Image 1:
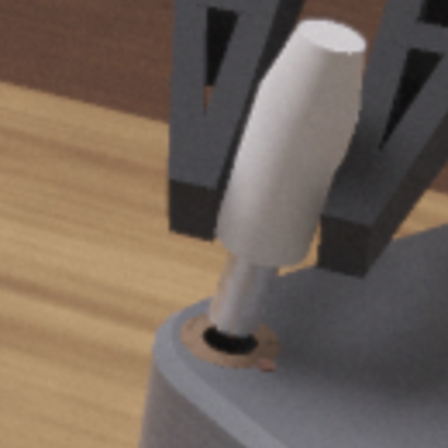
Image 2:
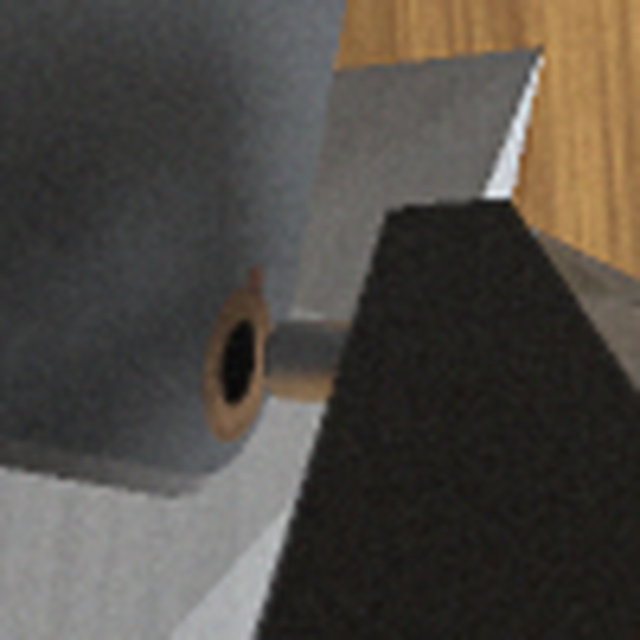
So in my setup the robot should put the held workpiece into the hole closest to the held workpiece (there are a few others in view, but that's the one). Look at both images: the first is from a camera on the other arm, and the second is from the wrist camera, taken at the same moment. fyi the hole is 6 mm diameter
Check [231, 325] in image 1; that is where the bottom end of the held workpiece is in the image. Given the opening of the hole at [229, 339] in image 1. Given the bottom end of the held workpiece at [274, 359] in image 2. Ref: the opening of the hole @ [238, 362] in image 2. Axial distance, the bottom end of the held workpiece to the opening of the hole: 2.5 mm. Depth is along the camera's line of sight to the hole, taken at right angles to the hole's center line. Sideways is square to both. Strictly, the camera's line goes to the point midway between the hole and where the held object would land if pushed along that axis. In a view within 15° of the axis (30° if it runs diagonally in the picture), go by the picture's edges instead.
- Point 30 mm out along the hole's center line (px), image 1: [274, 83]
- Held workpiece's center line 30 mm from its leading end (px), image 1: [318, 76]
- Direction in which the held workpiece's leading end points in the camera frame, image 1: [-0.20, 0.81, 0.55]
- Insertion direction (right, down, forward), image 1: [-0.07, 0.85, 0.52]
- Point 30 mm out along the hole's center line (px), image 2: [605, 438]
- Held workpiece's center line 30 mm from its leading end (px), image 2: [636, 375]
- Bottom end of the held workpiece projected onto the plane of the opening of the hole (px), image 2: [245, 353]
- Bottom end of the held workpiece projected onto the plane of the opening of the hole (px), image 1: [227, 345]
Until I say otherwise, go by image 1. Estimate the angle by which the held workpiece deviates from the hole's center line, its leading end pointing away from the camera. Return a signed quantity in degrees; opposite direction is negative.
+1
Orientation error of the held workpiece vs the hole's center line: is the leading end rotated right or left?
Left
